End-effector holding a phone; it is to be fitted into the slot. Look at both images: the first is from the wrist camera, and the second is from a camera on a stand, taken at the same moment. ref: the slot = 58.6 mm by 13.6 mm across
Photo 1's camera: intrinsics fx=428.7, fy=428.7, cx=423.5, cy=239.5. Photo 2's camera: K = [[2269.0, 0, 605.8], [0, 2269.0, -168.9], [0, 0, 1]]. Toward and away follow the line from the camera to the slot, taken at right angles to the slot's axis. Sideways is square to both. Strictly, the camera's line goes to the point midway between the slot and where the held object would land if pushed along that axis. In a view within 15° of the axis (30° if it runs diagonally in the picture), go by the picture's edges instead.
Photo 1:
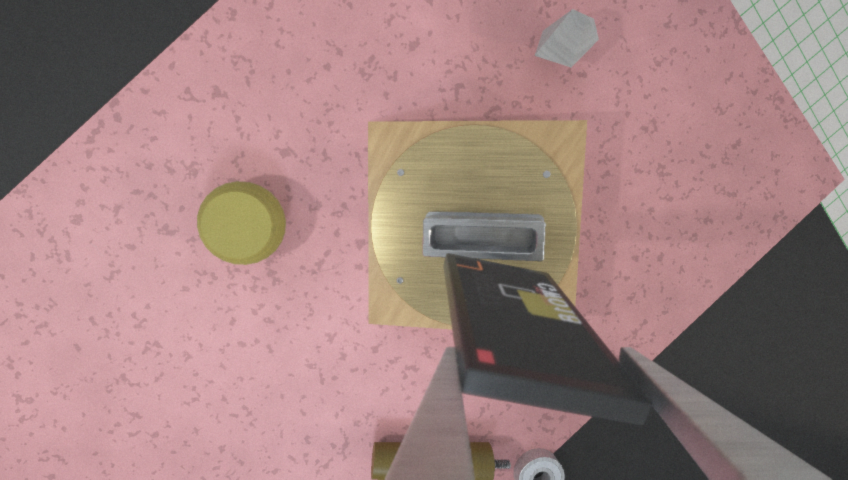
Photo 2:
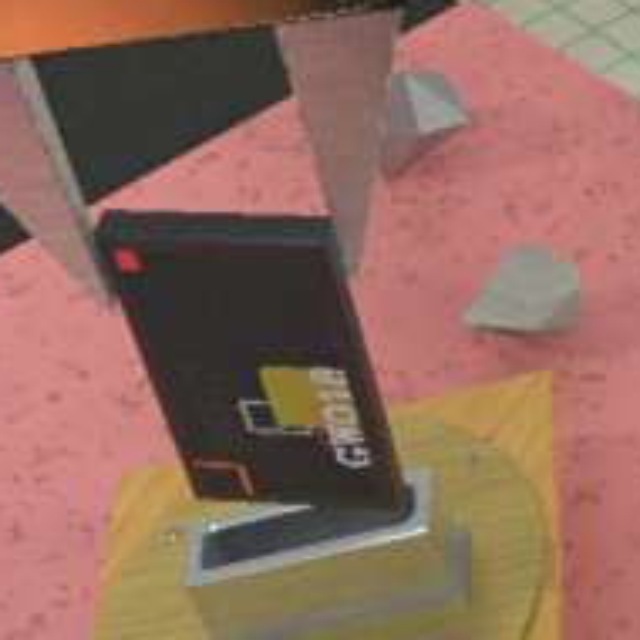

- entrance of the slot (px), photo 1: (482, 239)
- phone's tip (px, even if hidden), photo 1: (496, 270)
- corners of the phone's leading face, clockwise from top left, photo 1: (447, 253), (548, 273), (544, 286), (443, 266)
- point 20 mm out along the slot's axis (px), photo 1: (481, 244)
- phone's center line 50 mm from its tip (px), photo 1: (517, 314)
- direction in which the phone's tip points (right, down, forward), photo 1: [0.00, -0.28, 0.96]
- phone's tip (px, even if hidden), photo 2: (300, 492)
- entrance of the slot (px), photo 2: (306, 525)
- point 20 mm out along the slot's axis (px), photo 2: (280, 473)
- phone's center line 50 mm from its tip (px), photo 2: (258, 368)
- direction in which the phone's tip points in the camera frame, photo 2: [0.11, 0.77, 0.63]
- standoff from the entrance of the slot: 24.0 mm
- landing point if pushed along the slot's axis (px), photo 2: (332, 555)
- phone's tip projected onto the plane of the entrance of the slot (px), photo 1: (495, 261)
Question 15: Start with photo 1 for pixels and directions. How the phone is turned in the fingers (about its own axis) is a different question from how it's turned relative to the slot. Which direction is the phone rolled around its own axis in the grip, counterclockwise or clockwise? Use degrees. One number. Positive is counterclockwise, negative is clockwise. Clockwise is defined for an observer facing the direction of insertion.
-12
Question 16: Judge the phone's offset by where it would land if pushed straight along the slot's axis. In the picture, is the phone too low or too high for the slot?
It's too low in the picture.
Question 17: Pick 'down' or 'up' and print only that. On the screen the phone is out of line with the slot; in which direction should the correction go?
up
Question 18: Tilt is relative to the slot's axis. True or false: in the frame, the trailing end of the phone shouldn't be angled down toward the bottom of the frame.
True
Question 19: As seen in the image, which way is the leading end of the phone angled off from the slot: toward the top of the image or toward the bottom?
top
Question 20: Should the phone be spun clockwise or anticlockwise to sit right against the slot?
anticlockwise
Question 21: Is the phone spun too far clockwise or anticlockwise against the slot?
clockwise
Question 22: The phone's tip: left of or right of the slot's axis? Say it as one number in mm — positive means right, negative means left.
7.7
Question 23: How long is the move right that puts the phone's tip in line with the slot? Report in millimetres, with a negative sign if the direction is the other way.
-7.7
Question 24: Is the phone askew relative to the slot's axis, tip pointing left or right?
left
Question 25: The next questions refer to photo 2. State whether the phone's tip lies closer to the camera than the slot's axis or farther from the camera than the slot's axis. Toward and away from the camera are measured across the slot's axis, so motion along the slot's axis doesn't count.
closer
